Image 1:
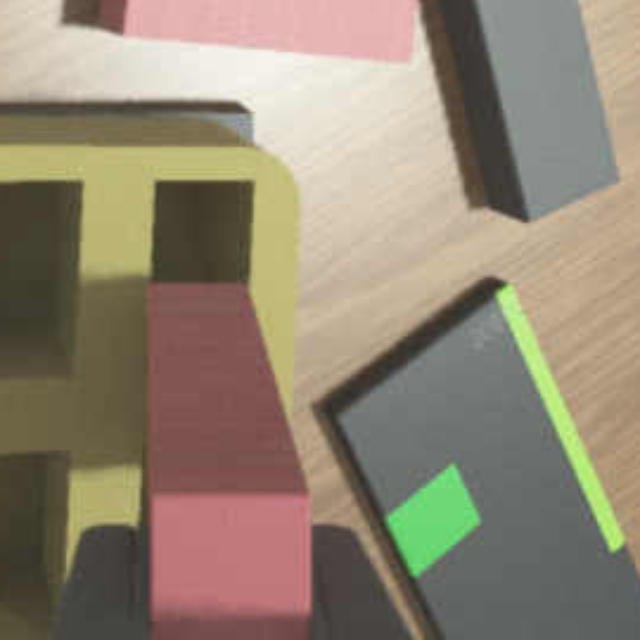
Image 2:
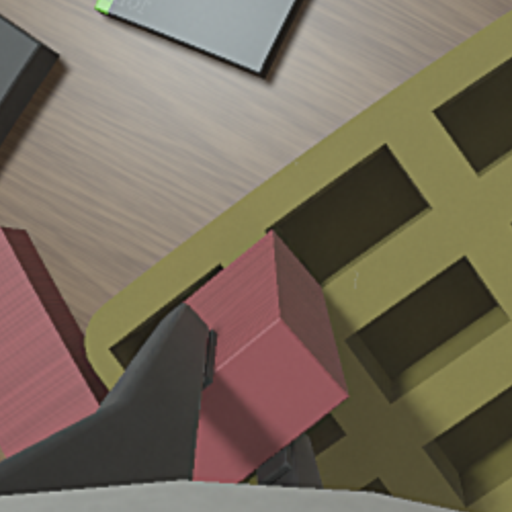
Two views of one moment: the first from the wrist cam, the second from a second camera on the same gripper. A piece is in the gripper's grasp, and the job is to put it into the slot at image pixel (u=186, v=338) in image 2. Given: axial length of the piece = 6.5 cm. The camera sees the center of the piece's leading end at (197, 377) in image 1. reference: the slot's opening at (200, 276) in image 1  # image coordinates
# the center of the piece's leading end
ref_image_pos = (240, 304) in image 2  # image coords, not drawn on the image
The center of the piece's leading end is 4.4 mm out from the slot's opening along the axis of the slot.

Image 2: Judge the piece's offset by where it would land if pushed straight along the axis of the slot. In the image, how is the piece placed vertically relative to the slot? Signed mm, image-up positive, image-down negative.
+7.9 mm
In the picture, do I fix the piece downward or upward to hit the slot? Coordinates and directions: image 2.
Fix it downward in the picture.
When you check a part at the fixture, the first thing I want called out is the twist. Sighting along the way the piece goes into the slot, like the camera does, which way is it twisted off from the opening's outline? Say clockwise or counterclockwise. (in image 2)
counterclockwise
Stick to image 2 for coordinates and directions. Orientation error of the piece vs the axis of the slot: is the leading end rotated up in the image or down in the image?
Up
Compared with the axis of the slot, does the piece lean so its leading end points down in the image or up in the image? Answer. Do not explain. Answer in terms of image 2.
Up
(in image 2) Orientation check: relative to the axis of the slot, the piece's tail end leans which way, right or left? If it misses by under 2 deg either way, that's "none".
Right
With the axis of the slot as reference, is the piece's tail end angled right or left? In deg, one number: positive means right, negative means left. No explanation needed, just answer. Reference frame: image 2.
8
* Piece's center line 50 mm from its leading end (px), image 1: (219, 558)
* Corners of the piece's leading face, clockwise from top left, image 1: (146, 282), (247, 282), (247, 472), (146, 472)
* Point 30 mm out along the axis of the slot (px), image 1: (256, 343)
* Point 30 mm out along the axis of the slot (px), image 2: (155, 362)
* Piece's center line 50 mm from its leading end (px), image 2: (237, 385)
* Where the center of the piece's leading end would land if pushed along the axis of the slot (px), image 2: (243, 301)
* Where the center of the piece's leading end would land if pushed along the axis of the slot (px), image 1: (190, 367)
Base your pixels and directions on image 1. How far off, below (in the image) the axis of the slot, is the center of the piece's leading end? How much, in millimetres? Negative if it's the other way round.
15.2
